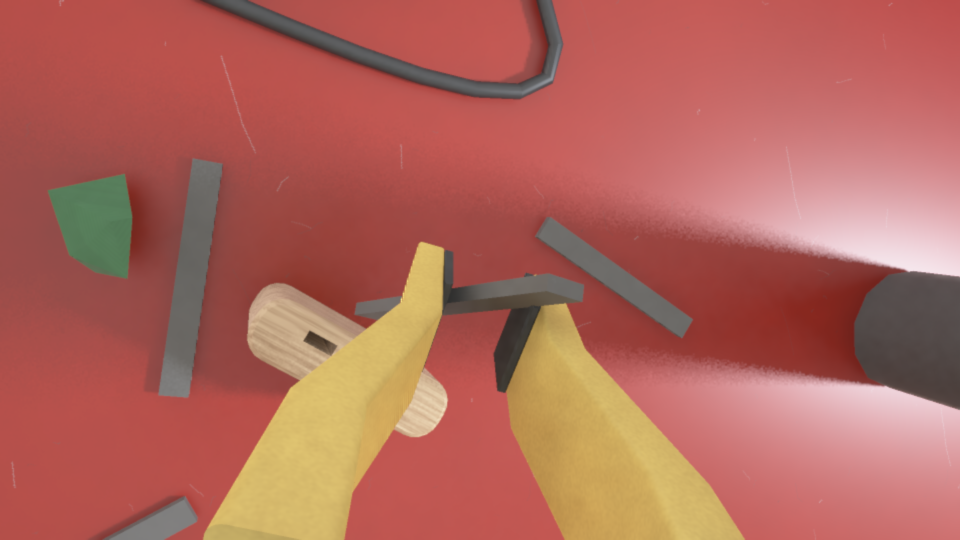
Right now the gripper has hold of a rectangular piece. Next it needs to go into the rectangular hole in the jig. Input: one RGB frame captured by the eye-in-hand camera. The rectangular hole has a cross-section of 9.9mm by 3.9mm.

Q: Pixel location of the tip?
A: x=370, y=312
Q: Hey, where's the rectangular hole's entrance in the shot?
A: x=320, y=343
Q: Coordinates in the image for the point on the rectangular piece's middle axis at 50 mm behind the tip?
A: x=471, y=299
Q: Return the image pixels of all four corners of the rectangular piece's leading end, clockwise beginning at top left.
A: x=356, y=302, x=385, y=309, x=383, y=321, x=354, y=314
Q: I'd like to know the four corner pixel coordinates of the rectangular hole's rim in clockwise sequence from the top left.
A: x=309, y=330, x=337, y=345, x=331, y=356, x=302, y=341
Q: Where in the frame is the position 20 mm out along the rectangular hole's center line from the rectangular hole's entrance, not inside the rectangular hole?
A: x=326, y=357
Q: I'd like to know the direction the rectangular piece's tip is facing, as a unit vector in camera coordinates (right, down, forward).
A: [-0.59, 0.10, 0.80]
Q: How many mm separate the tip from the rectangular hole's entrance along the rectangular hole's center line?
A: Unclear from nearly end-on: roughly 0 to 21 mm. A look from the side would settle it.
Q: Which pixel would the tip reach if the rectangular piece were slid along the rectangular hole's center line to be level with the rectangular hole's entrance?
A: x=362, y=304
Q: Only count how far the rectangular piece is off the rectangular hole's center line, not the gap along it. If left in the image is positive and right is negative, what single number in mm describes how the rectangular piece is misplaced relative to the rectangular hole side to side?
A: -12.9 mm
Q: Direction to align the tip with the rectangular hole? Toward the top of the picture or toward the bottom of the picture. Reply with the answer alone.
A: Down
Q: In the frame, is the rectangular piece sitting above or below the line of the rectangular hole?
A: Above
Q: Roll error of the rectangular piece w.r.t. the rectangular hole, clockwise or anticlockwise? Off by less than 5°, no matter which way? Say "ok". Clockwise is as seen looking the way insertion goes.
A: Anticlockwise
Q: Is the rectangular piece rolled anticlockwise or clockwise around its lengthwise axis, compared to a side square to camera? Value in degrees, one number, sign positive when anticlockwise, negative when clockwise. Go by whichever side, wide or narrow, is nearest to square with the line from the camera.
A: -18
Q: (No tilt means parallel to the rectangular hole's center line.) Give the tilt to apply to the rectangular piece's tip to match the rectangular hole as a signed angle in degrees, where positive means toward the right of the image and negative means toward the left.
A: +19°
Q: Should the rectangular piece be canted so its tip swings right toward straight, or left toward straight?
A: Right
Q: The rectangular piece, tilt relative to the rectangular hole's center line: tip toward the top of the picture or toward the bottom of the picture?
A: Down
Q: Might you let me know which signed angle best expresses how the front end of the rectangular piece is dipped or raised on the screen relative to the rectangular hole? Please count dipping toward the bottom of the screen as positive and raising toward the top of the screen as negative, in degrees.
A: +11°
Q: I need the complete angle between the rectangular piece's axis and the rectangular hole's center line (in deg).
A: 22°
